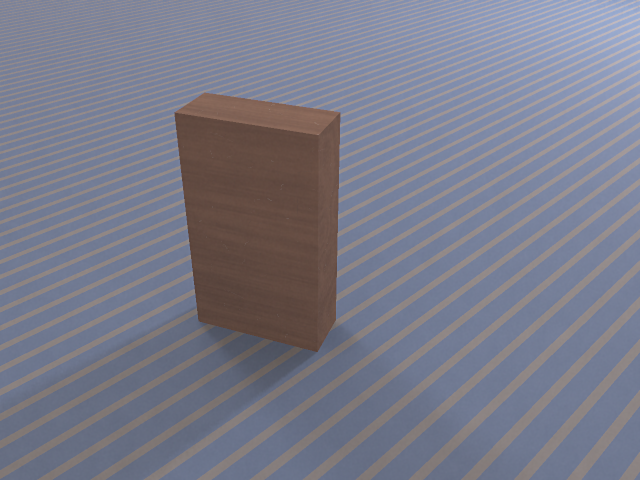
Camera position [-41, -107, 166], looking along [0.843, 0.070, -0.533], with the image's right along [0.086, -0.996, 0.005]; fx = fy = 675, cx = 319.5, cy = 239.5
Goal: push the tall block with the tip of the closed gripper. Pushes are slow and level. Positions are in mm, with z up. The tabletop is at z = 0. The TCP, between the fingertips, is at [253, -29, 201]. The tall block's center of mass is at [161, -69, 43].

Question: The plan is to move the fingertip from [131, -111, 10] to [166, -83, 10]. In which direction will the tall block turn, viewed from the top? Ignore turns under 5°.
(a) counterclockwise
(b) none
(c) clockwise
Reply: a
